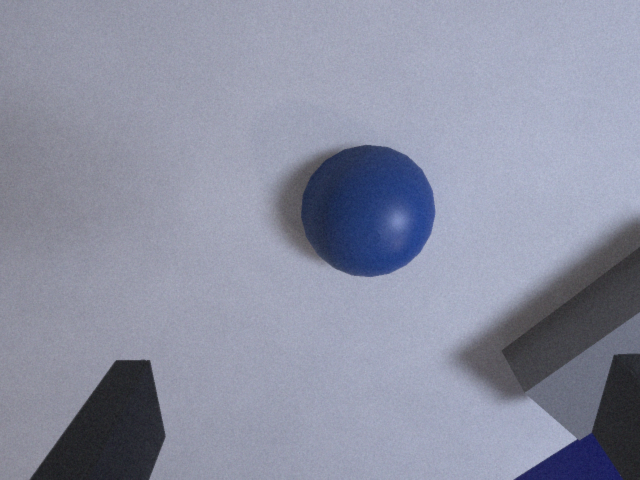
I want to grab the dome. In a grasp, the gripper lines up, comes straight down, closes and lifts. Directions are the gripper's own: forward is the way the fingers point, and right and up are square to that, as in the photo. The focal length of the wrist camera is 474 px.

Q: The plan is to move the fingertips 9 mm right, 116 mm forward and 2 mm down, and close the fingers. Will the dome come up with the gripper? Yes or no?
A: No

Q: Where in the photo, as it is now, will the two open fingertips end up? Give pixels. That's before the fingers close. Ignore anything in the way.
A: [267, 207] and [475, 204]

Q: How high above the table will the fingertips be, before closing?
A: 20 mm

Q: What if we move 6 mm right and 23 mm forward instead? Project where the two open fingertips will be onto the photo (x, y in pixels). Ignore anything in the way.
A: [214, 331] and [576, 326]

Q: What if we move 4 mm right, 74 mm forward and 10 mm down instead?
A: [241, 270] and [493, 266]
